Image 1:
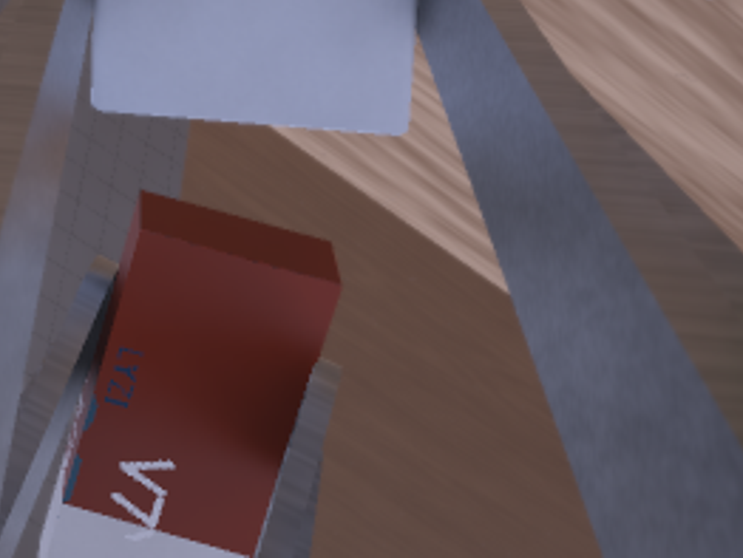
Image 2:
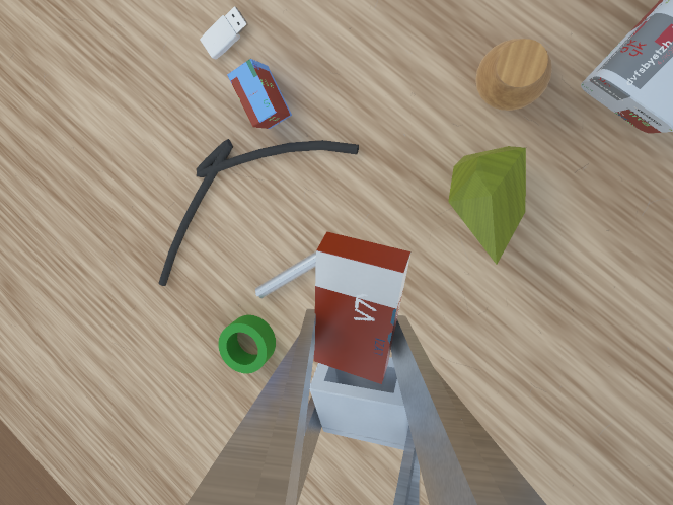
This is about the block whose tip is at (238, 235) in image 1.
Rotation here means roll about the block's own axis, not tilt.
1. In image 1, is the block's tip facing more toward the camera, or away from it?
toward

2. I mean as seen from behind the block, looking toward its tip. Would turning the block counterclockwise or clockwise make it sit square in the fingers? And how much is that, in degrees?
counterclockwise, 16 degrees
